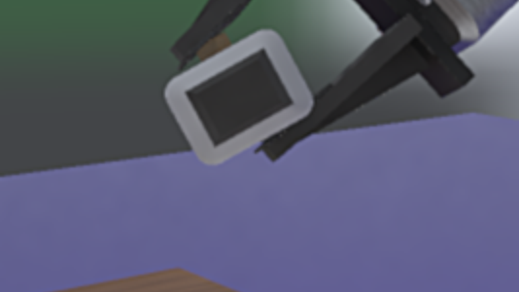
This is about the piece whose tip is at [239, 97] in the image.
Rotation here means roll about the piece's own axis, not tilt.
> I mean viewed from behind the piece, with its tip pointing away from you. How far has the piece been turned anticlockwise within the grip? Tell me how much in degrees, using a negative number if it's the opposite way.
14
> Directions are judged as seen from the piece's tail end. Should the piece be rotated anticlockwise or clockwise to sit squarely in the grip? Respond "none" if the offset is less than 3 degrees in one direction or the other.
clockwise
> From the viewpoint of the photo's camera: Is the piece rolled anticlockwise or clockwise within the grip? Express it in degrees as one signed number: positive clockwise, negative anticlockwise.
14
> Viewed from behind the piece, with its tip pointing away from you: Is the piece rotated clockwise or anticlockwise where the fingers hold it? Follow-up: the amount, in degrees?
anticlockwise, 14 degrees
